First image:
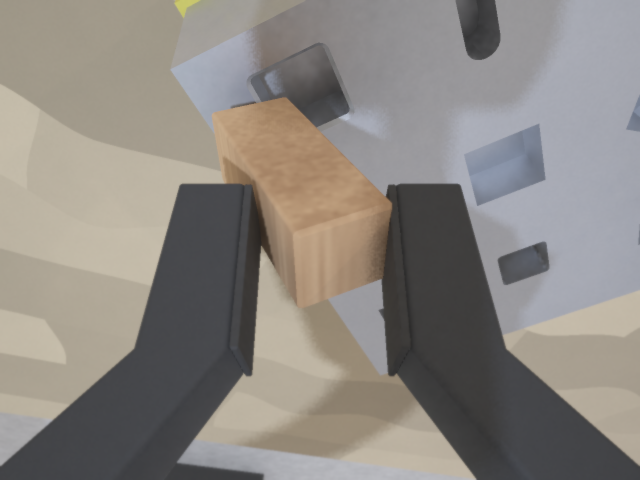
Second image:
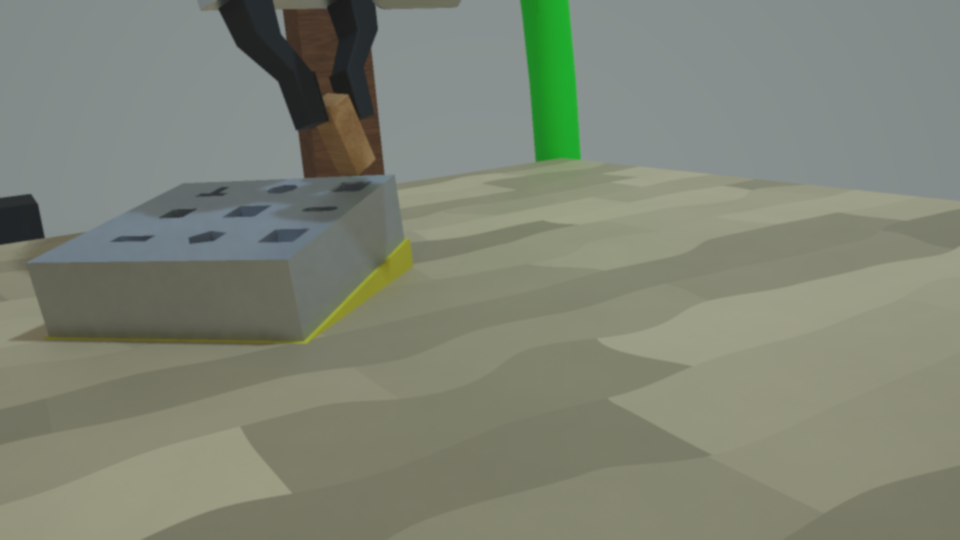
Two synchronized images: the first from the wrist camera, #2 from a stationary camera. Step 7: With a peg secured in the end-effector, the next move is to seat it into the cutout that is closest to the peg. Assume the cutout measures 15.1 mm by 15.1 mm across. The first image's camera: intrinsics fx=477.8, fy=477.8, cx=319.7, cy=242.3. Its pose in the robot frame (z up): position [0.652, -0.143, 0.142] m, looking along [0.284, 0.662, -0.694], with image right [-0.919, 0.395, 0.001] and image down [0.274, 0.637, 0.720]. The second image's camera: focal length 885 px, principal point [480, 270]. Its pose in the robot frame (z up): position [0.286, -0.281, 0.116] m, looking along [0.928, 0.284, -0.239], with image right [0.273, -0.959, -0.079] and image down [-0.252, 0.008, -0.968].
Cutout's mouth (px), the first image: [302, 98]
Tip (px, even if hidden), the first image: [253, 138]
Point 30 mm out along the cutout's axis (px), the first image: [320, 191]
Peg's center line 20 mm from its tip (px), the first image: [295, 194]
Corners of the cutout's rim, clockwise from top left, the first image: [248, 81], [322, 45], [352, 113], [284, 144]
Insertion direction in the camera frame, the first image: [-0.12, -0.68, 0.72]
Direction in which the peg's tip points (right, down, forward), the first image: [-0.43, -0.59, 0.68]
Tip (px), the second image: [357, 166]
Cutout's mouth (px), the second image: [350, 186]
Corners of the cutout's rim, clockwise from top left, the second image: [329, 191], [342, 182], [371, 181], [359, 190]
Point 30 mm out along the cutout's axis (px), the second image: [340, 124]
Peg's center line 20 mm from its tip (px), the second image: [341, 131]
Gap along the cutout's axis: 6.8 mm
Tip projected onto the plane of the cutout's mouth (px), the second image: [359, 180]
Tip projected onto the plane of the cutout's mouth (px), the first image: [252, 120]
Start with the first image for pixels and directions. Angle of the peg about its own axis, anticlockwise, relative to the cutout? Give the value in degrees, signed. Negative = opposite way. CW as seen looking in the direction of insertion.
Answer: -23
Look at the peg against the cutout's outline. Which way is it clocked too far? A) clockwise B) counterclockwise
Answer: A
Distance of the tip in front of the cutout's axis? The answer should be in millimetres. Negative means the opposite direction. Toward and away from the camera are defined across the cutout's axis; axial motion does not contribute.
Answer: -3.9
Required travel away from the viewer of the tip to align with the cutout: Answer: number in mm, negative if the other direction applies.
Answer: -3.9
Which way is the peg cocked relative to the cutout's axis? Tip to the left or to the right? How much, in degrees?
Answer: 19° left
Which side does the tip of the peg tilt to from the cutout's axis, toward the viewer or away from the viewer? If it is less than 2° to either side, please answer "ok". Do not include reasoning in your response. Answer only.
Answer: ok
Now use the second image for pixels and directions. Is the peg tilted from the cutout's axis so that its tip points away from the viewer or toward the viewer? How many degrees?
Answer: 14° away
